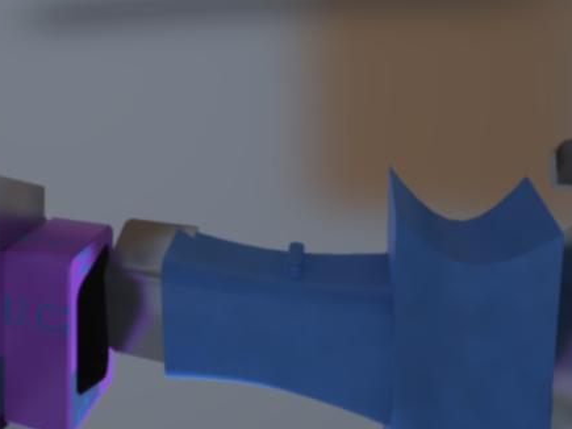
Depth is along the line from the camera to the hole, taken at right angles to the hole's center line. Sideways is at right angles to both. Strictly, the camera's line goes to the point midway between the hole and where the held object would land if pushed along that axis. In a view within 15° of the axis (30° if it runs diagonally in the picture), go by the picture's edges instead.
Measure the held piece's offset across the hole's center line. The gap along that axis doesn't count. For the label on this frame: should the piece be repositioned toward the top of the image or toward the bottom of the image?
Bottom
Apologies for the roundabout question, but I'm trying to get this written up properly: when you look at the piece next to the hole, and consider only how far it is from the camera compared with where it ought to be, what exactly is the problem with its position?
It's too far from the camera
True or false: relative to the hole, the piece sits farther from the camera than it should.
True
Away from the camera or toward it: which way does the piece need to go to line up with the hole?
toward
